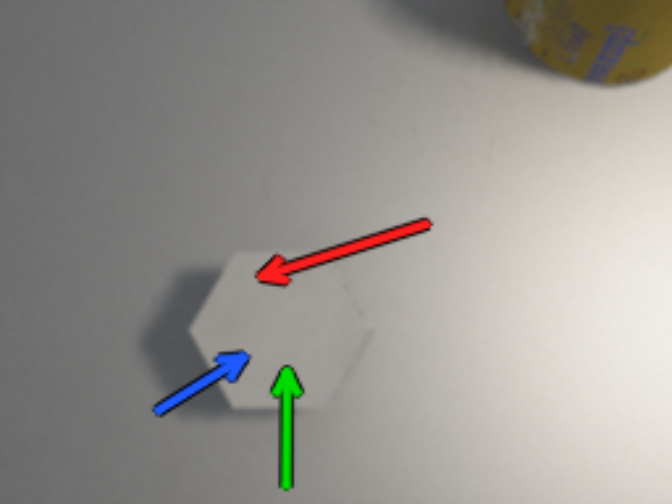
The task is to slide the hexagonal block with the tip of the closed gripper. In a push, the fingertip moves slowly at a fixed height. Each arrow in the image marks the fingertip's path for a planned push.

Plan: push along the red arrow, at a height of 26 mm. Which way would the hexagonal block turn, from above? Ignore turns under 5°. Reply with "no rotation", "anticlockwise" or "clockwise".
anticlockwise
